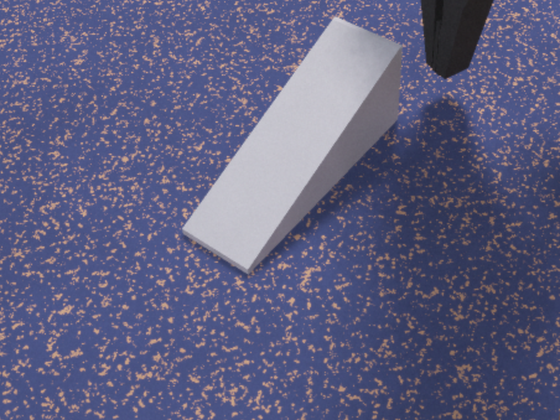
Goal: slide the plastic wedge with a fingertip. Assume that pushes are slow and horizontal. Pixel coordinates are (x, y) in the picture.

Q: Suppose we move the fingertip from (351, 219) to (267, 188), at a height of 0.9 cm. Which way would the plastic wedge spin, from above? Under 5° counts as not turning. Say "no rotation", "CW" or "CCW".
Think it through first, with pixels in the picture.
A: In the picture, it goes mostly left.
The center of mass is at (316, 128). Projected to the push's height, it's at (317, 136).
The push's line passes below the center of mass.
Pushing left, below the center of mass, turns it clockwise.
Answer: CW
